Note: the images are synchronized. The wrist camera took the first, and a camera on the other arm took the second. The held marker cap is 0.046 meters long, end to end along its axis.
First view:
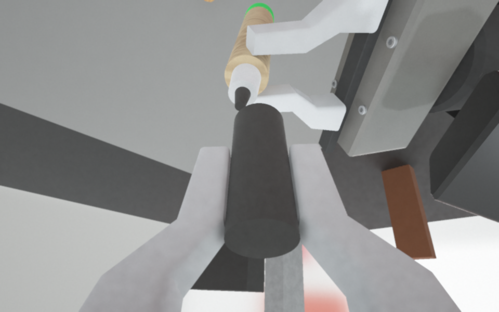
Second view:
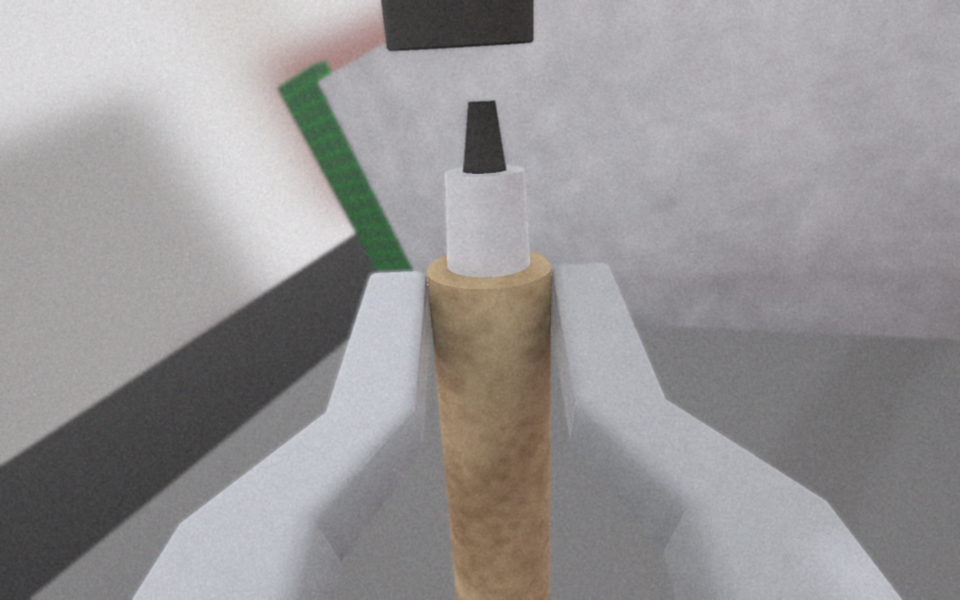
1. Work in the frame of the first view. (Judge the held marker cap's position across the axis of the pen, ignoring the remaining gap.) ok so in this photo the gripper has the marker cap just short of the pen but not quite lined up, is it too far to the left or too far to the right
too far to the right

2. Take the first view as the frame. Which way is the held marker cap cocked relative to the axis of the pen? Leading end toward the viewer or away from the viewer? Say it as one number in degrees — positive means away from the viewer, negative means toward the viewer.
0

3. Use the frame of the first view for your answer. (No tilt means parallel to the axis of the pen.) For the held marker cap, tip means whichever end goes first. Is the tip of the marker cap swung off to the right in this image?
No.

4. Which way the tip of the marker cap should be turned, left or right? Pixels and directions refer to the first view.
It should be turned to the right.
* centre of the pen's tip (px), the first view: (239, 106)
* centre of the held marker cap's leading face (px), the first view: (258, 123)
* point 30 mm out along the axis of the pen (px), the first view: (227, 162)
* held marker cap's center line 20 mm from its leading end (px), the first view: (259, 163)
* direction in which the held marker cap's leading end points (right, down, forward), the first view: [0.01, -0.68, 0.73]
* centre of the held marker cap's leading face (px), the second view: (460, 47)
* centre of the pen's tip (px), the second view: (481, 100)
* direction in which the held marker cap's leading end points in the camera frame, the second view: [0.05, 0.89, 0.45]
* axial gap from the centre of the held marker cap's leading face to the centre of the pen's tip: 6.2 mm
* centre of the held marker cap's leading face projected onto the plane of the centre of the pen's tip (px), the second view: (463, 102)
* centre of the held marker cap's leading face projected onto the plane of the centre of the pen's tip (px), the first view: (259, 114)
